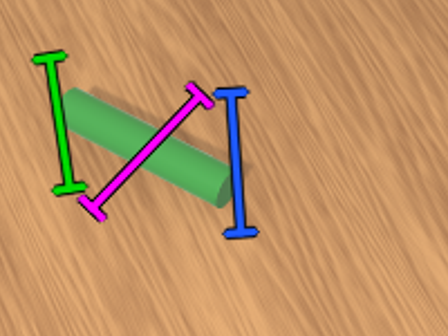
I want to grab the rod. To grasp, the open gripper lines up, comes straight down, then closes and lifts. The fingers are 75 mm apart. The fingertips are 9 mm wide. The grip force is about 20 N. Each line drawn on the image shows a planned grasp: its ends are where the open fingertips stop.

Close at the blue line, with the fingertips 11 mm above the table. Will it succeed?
No.
